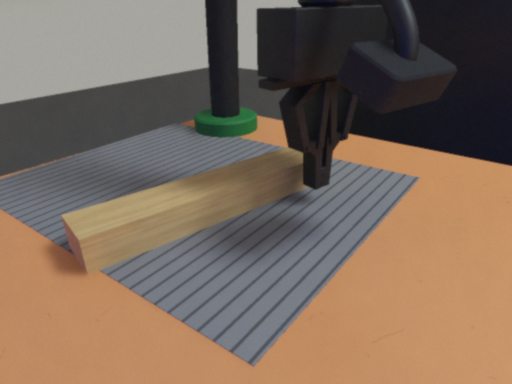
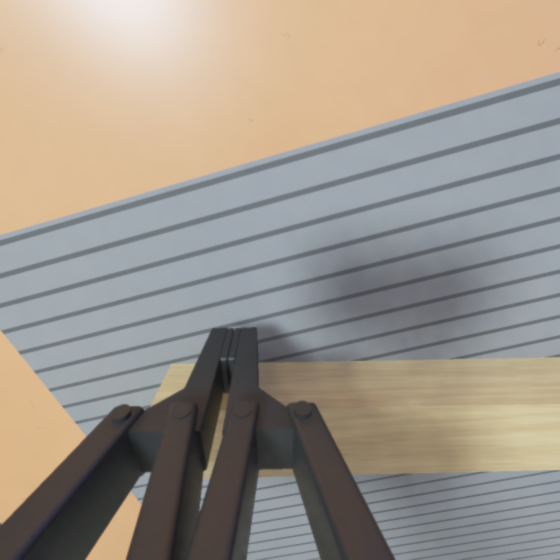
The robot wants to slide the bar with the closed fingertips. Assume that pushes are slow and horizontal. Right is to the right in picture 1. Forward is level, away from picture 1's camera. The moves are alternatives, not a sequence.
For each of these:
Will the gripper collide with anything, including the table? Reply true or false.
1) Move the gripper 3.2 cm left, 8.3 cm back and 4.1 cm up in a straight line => false
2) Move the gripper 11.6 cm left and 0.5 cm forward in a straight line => true
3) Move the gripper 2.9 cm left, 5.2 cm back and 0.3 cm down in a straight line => false
